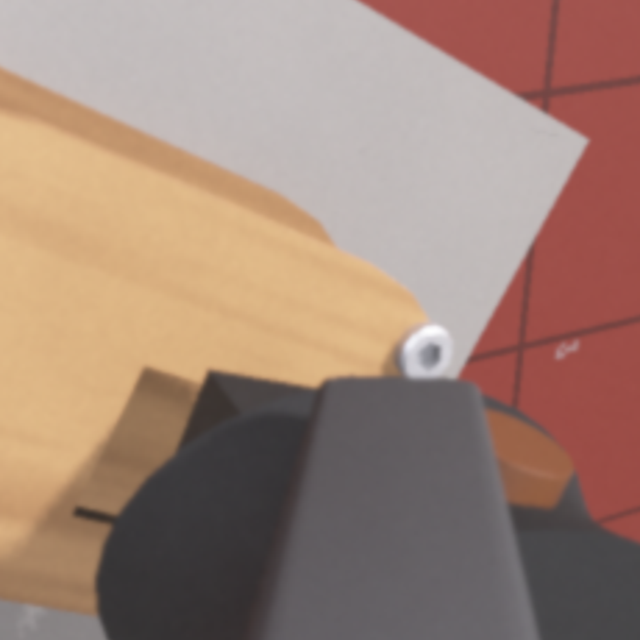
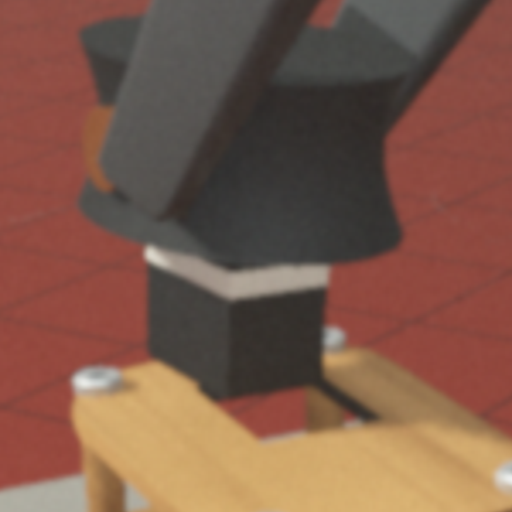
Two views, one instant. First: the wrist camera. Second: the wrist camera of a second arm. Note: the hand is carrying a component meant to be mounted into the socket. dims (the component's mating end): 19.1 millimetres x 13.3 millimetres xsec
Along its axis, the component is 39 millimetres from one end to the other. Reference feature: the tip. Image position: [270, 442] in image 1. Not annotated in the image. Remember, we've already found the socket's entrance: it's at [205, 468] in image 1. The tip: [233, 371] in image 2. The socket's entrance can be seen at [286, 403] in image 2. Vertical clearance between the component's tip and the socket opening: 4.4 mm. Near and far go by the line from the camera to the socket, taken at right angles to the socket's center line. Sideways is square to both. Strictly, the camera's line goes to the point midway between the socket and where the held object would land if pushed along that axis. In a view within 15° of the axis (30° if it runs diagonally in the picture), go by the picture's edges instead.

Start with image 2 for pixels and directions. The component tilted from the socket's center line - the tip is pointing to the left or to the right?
left
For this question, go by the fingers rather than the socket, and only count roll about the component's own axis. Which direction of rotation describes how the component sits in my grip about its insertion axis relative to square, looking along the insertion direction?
Clockwise
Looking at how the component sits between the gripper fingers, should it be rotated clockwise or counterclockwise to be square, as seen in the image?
Counterclockwise
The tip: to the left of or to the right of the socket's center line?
left
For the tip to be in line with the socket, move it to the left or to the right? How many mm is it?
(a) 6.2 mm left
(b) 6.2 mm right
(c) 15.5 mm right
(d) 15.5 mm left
b
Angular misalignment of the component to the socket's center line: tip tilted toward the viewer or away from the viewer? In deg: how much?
toward, 1°
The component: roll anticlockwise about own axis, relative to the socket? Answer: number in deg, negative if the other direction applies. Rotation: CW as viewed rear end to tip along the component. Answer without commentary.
8
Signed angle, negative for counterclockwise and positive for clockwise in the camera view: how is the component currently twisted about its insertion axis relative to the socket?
-8°
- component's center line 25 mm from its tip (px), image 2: [239, 168]
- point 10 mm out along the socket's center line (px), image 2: [283, 324]
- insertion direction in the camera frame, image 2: [0.03, 0.95, 0.32]
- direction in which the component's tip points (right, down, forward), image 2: [-0.04, 0.95, 0.30]
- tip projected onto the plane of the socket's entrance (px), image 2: [235, 406]
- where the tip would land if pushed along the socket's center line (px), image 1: [250, 420]
